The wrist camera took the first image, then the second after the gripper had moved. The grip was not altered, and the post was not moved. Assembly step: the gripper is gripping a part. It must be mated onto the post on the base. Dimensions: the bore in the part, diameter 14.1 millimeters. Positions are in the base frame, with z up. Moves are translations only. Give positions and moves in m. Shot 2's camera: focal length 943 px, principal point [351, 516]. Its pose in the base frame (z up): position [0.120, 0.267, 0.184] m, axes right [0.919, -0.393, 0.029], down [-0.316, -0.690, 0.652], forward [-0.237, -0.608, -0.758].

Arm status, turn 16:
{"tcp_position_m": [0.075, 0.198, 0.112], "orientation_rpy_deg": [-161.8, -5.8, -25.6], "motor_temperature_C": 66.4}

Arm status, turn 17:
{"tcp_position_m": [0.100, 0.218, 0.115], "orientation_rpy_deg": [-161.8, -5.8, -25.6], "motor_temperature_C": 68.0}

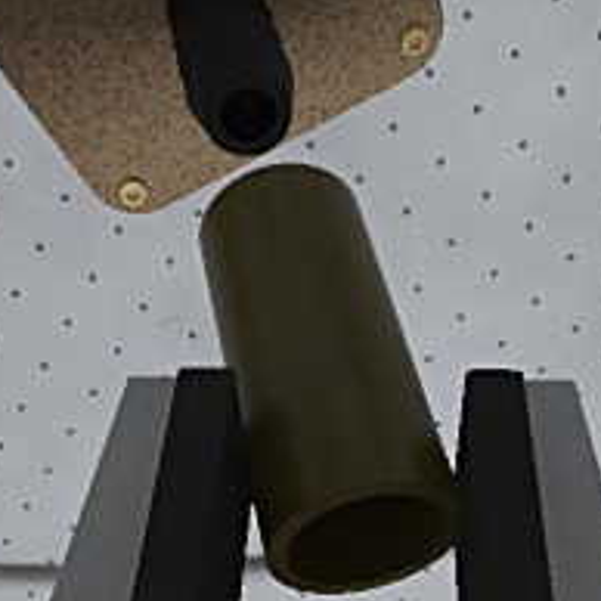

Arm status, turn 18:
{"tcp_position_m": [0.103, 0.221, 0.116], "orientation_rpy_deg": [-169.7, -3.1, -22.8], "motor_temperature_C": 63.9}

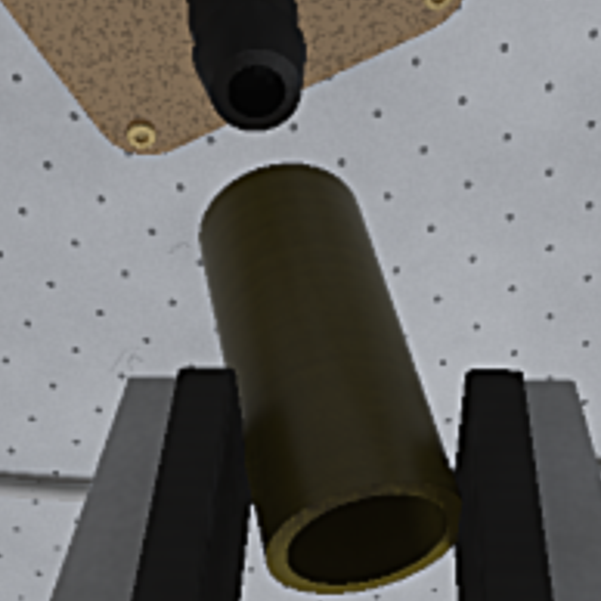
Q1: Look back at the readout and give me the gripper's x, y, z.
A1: [0.103, 0.221, 0.116]
